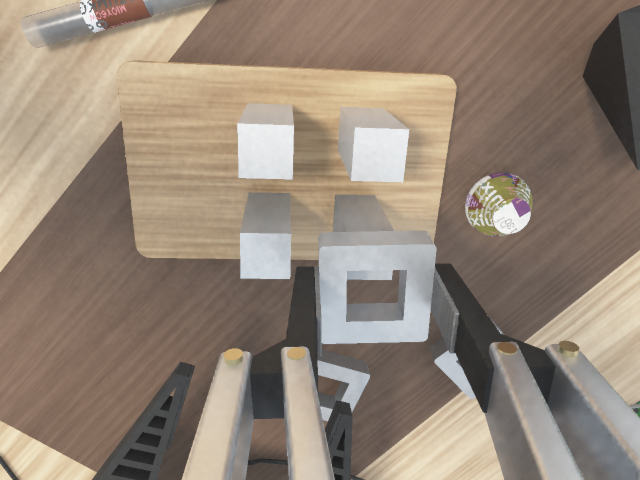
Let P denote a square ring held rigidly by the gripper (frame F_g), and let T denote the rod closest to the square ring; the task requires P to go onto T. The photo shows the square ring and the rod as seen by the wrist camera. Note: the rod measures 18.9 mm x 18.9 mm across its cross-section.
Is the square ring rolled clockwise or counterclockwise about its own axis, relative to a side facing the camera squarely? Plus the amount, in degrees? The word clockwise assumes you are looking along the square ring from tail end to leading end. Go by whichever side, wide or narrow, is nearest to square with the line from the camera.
clockwise, 14 degrees
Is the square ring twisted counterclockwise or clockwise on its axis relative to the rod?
counterclockwise
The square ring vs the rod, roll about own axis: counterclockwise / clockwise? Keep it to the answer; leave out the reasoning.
counterclockwise
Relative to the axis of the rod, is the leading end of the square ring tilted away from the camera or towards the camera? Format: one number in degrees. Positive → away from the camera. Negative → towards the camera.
0
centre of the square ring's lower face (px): [371, 279]
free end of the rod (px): [369, 257]
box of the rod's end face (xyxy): [343, 234, 396, 280]
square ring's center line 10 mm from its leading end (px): [375, 294]
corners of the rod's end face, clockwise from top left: [347, 234], [396, 235], [391, 280], [343, 279]
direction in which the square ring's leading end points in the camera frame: [-0.03, -0.41, 0.91]
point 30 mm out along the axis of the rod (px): [384, 297]
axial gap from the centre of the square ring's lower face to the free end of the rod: 15.9 mm
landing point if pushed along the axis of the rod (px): [364, 260]
